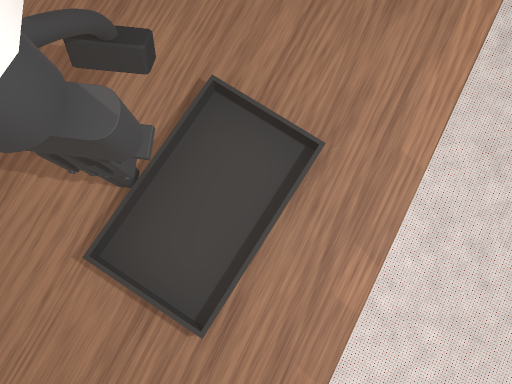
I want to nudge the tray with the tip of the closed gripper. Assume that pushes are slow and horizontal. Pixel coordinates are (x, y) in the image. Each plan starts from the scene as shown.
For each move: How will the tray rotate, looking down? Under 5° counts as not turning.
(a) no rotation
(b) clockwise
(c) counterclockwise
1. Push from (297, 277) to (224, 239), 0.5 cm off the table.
b
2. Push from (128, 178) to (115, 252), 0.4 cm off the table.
c
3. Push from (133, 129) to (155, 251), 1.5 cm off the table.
c
